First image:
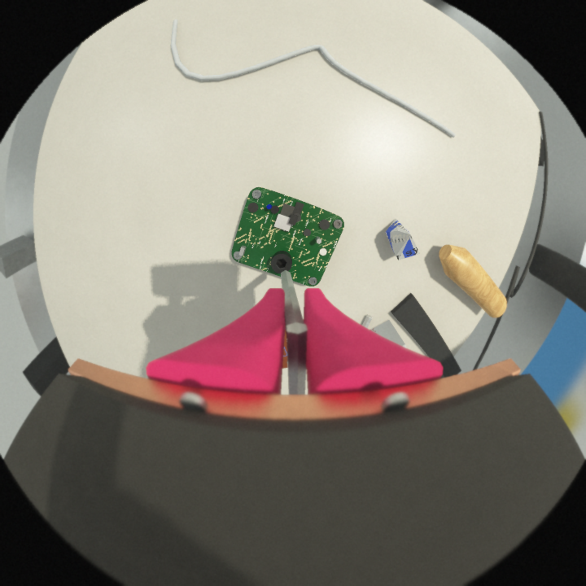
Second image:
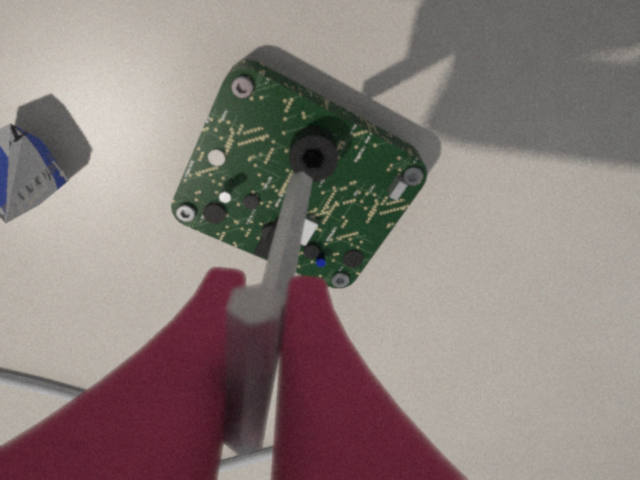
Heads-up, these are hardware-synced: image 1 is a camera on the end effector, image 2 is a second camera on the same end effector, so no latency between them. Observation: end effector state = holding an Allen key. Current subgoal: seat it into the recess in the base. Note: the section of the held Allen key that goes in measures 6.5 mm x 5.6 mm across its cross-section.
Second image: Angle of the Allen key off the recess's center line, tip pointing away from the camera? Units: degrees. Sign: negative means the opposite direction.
-4.9
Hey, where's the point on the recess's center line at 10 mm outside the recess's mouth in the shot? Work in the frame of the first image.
(280, 268)
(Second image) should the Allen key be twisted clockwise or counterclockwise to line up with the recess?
clockwise
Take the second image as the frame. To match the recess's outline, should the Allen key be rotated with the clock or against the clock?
with
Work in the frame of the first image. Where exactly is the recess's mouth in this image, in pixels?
(281, 263)
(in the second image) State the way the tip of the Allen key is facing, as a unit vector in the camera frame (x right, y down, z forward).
[0.09, -0.60, 0.80]
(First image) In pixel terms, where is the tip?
(285, 275)
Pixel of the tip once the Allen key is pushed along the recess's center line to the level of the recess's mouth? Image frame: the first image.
(286, 265)
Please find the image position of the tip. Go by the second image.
(300, 182)
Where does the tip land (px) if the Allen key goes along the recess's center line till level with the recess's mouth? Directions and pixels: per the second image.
(301, 154)
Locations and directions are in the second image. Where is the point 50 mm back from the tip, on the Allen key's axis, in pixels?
(267, 327)
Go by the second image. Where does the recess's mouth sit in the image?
(313, 159)
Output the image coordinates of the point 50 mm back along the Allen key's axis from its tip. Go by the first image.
(291, 311)
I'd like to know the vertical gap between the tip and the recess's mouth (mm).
18.6 mm
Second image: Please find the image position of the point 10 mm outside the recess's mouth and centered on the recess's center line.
(313, 173)
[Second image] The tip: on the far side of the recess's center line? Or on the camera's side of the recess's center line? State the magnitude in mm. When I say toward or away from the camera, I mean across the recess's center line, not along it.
camera's side, 1.5 mm
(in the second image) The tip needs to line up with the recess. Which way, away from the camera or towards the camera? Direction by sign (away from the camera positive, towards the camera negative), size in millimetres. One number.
+1.5
